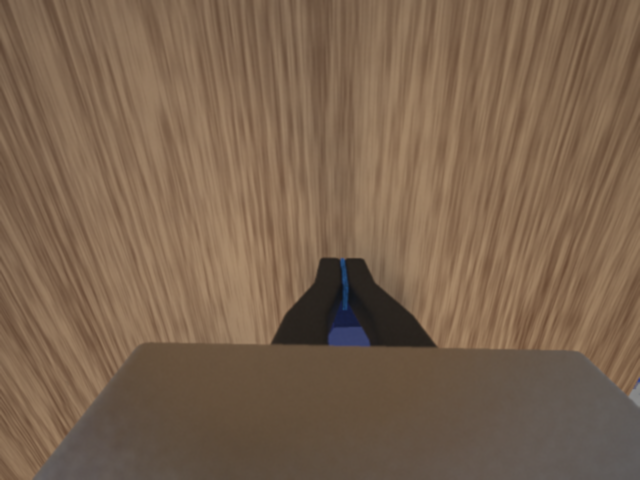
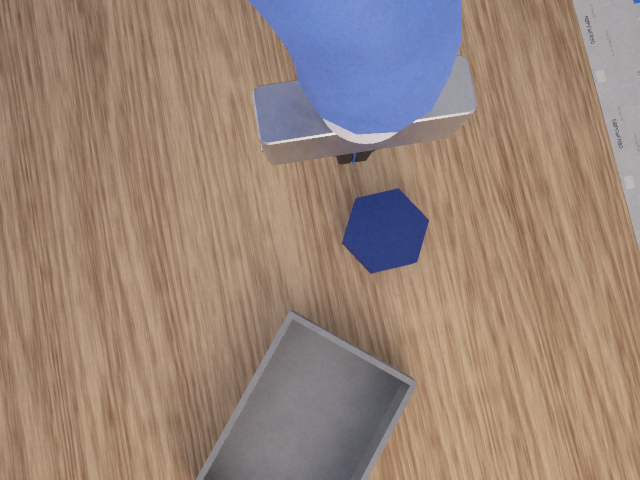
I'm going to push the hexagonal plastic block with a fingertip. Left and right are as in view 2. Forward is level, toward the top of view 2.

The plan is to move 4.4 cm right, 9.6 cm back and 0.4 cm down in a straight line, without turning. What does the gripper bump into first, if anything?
The hexagonal plastic block
